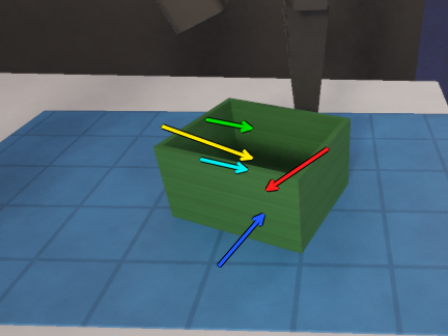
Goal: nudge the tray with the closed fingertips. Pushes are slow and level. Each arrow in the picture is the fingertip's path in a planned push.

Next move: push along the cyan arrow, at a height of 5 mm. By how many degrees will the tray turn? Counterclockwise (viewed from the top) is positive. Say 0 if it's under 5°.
-10

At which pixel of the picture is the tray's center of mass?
(262, 174)

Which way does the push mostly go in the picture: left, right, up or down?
right

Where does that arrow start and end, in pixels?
From (201, 159) to (245, 169)
